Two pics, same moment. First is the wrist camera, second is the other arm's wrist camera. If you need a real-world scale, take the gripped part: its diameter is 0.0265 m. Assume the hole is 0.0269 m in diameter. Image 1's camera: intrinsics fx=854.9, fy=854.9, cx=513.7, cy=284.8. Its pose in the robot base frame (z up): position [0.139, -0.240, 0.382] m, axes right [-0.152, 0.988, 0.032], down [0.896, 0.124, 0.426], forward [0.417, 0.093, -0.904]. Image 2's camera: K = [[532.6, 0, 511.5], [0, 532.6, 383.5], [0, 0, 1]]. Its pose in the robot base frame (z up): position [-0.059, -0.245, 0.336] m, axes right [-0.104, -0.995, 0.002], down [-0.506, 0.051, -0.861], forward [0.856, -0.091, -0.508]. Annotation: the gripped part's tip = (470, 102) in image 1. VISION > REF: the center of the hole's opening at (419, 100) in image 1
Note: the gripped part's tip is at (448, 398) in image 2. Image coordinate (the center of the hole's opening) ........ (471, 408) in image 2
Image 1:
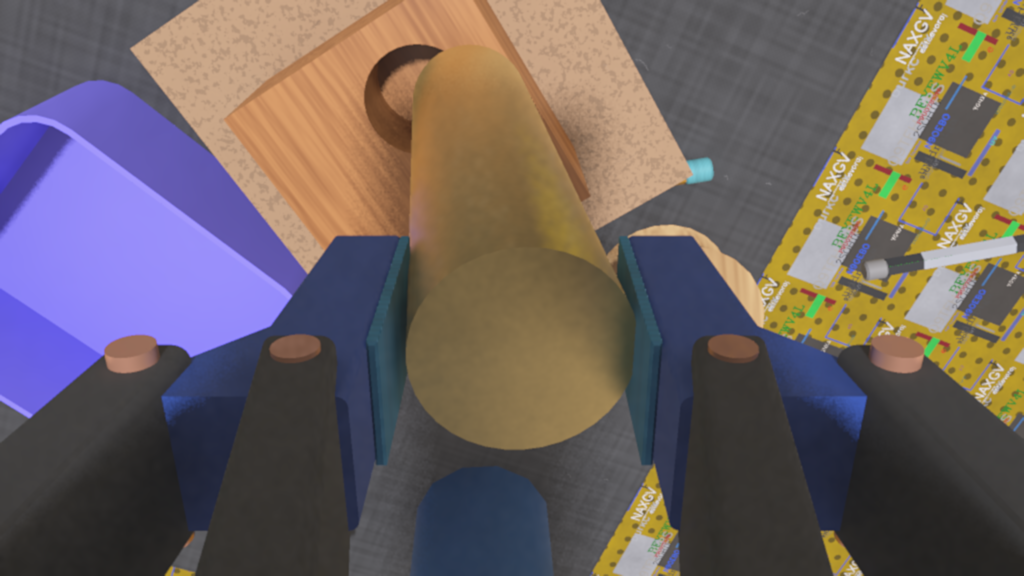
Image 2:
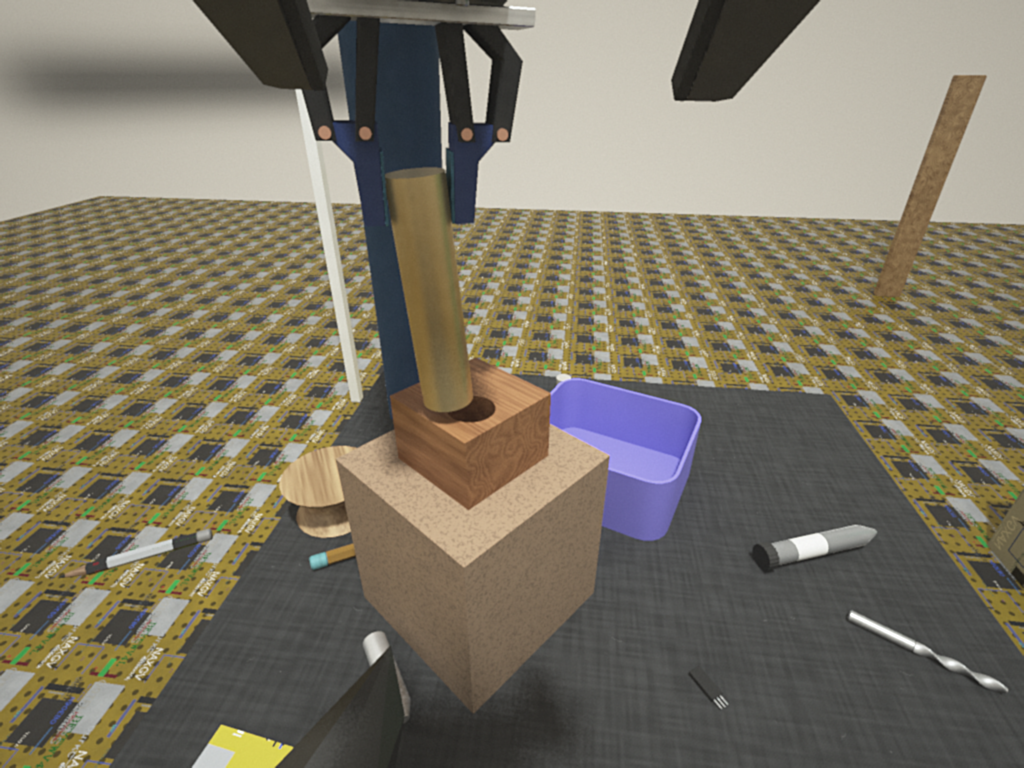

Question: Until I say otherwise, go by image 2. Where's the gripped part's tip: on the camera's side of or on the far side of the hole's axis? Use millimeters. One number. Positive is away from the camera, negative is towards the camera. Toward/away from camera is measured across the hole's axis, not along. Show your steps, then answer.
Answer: Image 2: tip at (448, 398), hole at (471, 408)
Image 1: tip at (470, 102), hole at (419, 100)
Let g be the gap along the axis, d the offset away from image 2's camera, and s the offset to the right in image 2
s ≈ -12.1 mm
In image 2 it looks 6.1 mm out along the axis: 0.84 g + 0.55 d + 0.01 s = 6.1
In image 1 it looks -3.1 mm out along the axis: 0.24 g + 0.95 d + 0.18 s = -3.1
Solving: g = 9.6 mm, d = -3.4 mm
=> -3.4

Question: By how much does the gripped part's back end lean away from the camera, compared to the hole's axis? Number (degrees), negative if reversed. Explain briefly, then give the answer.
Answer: If it were straight, the gripped part would be seen about 58° from end-on
It's seen about 59° from end-on
Its back end leans 59 - 58 = 1° away from the camera, so its tip points towards the camera
=> 1

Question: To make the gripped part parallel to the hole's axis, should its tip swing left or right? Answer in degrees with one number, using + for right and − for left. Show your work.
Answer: Tip at (448, 398)
50 mm back along its center line: (435, 311)
If it were straight, that would be at (442, 311)
The difference has a component of 7.2 px left
At about 2.07 px/mm, that's 7.2 / 2.07 = 3.5 mm
Its back end leans asin(3.5 / 50) = 4° that way, so its tip points right
=> -4

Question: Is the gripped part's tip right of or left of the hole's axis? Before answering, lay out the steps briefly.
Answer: Tip at (448, 398), hole at (471, 408)
Gap along the axis ≈ 9.7 mm
Pushed straight in, it lands at (449, 413)
Its miss has a component of 22.1 px left
Scale that way ≈ 1.83 px/mm
Offset = 22.1 / 1.83 = 12.1 mm
=> left
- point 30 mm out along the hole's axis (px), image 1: (409, 133)
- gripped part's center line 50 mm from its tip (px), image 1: (484, 172)
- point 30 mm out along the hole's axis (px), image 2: (469, 360)
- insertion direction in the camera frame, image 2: [0.00, 0.86, 0.51]
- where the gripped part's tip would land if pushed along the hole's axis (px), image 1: (470, 93)

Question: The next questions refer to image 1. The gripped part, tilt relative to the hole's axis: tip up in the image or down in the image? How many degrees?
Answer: up, 1 degree

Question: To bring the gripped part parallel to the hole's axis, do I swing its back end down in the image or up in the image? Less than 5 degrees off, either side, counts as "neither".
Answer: neither

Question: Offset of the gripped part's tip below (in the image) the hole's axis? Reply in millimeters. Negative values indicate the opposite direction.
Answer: -1.7

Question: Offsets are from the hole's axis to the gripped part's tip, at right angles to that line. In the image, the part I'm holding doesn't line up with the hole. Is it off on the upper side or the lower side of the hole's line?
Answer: upper
